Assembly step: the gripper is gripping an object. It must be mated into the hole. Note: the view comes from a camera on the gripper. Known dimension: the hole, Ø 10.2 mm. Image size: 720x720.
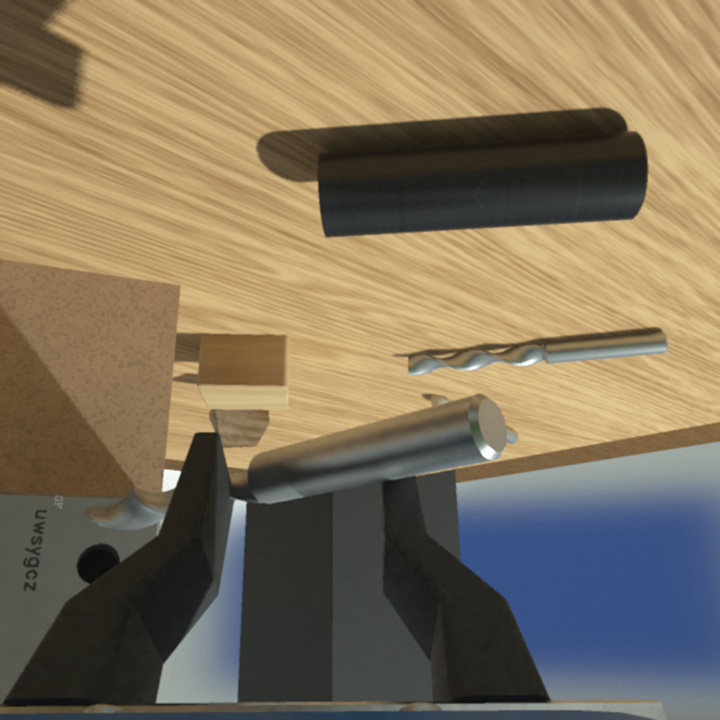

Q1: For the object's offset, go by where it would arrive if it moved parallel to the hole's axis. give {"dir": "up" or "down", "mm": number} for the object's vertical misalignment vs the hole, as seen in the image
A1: {"dir": "up", "mm": 11.0}
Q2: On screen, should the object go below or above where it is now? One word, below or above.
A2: below
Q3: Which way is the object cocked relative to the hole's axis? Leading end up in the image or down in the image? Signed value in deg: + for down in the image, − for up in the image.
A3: 2
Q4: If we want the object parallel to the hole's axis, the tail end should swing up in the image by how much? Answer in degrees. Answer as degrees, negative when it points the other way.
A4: -2
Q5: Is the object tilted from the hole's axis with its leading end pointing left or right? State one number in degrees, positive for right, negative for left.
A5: -27
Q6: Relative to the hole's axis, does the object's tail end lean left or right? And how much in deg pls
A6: right, 27°
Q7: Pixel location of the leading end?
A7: (102, 515)
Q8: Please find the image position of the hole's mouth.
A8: (98, 563)
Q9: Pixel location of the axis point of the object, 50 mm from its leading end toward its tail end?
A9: (228, 486)
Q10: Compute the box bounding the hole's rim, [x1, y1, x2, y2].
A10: [76, 543, 119, 584]
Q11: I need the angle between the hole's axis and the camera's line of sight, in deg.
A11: 2°
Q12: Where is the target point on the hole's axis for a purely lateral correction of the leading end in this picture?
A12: (98, 562)
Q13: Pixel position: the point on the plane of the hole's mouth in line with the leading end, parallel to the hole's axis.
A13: (101, 519)
